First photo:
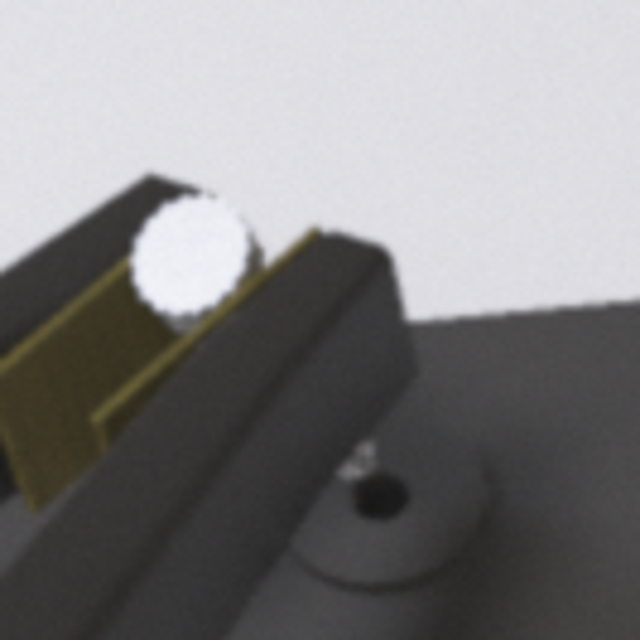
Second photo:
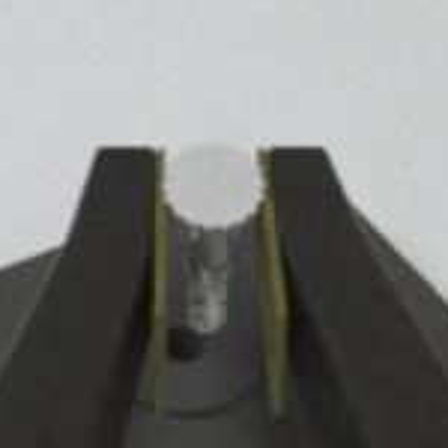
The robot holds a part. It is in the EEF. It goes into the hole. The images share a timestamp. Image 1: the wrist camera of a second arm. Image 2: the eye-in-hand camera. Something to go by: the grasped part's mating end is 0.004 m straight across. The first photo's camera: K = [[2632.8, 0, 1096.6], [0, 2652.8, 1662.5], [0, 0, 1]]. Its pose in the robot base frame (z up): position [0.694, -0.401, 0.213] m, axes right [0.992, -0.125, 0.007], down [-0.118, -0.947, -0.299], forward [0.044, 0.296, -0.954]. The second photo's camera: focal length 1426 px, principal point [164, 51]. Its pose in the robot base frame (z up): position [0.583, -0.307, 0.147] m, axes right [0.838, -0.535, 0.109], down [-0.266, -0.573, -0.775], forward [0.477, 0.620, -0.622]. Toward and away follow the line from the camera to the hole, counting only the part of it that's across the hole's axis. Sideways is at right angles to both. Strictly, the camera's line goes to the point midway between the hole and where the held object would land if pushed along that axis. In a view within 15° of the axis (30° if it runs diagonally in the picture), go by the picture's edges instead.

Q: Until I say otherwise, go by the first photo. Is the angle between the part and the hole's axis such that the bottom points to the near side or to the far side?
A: far side
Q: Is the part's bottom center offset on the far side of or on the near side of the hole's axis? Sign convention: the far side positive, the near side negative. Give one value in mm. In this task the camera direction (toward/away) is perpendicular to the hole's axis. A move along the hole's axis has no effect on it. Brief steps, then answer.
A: The first photo: bottom at [356, 457], hole at [380, 495]
The second photo: bottom at [206, 315], hole at [181, 343]
Let g be the gap along the axis, d the offset away from the first photo's camera, and s the offset to the right in the first photo
s ≈ -0.9 mm
In the first photo it looks 3.2 mm out along the axis: 0.68 g + 0.73 d = 3.2
In the second photo it looks 2.1 mm across the axis (right is positive): -0.81 d + 0.58 s = 2.1
Solving: g = 8.2 mm, d = -3.2 mm
Answer: -3.2
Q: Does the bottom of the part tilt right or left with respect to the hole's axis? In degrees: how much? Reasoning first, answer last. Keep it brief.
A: Bottom at [356, 457]
20 mm back along its center line: [236, 310]
If it were straight, that would be at [289, 268]
The difference has a component of 64.0 px left
At about 12.97 px/mm, that's 64.0 / 12.97 = 4.9 mm
Its top leans asin(4.9 / 20) = 14° that way, so its bottom points right
Answer: 14° right
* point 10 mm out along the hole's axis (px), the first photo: [350, 409]
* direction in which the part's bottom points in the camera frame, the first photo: [0.19, 0.12, 0.97]
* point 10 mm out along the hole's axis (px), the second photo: [192, 283]
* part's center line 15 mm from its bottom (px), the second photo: [210, 247]
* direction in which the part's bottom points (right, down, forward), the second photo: [0.00, 0.61, 0.80]
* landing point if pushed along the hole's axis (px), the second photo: [197, 364]
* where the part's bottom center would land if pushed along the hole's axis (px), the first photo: [381, 526]
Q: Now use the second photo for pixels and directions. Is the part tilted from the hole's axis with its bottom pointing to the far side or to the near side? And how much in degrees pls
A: 15° to the far side
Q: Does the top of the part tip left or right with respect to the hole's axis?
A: left
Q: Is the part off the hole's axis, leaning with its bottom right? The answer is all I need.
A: yes
